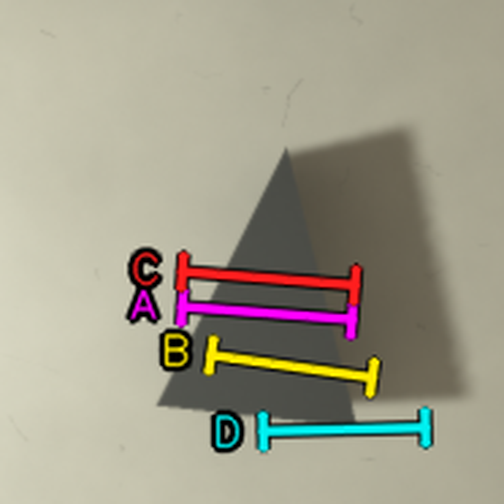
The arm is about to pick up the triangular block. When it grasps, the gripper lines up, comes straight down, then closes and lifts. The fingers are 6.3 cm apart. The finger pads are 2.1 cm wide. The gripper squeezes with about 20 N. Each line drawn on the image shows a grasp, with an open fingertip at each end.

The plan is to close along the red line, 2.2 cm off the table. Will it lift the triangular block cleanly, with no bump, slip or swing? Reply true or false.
true
